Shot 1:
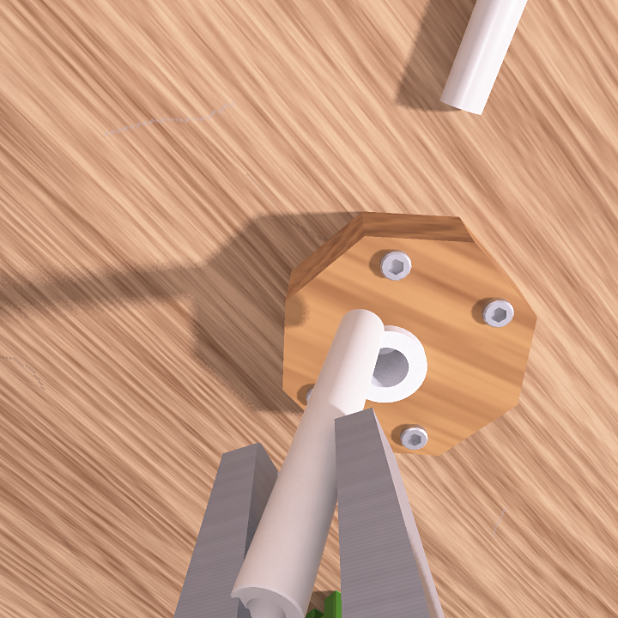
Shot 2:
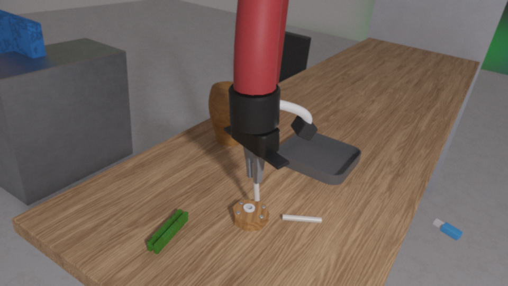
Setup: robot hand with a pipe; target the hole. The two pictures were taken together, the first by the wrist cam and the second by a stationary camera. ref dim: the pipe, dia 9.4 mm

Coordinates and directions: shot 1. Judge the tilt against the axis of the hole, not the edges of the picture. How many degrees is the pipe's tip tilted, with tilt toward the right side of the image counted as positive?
12°
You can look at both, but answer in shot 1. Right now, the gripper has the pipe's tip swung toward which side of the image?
Right
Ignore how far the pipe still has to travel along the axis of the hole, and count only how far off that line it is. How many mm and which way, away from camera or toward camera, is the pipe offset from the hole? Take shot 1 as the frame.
14.8 mm toward the camera.
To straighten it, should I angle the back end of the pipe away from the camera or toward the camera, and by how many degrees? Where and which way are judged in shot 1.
Toward the camera, 4 degrees
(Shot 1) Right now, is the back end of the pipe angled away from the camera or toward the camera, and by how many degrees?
Away from the camera, 4 degrees
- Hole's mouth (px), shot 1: (385, 367)
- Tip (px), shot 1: (361, 328)
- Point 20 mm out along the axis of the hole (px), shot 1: (392, 419)
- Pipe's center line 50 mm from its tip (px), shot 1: (298, 514)
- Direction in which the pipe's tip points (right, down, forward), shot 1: [0.25, -0.49, 0.83]
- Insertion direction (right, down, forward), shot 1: [0.05, -0.42, 0.90]
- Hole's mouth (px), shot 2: (249, 207)
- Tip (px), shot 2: (256, 199)
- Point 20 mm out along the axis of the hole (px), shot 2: (250, 197)
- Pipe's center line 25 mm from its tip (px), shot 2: (256, 186)
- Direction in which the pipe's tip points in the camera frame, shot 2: [0.05, 0.94, 0.34]
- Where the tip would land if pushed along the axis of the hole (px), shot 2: (256, 203)
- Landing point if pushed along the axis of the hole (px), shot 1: (360, 311)
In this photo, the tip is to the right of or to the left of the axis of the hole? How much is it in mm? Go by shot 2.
Right, 11.1 mm
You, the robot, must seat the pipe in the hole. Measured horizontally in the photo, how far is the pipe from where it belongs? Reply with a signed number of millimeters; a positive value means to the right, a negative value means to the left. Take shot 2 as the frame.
+11.1 mm
